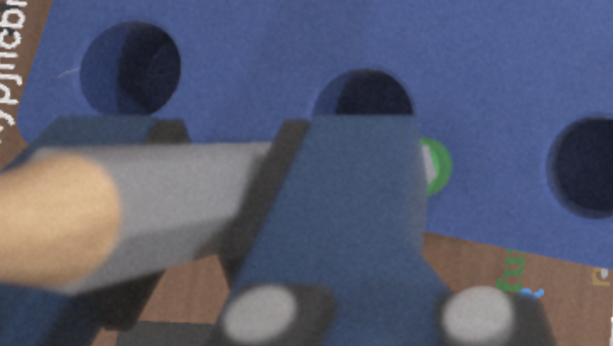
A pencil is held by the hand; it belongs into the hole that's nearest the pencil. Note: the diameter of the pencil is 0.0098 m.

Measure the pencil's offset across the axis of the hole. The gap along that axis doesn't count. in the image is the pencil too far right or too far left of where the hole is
too far right
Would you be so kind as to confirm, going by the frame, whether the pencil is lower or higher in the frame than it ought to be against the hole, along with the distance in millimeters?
Lower, 8.1 mm
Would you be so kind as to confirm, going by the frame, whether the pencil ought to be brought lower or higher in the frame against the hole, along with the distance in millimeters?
Higher, 8.1 mm
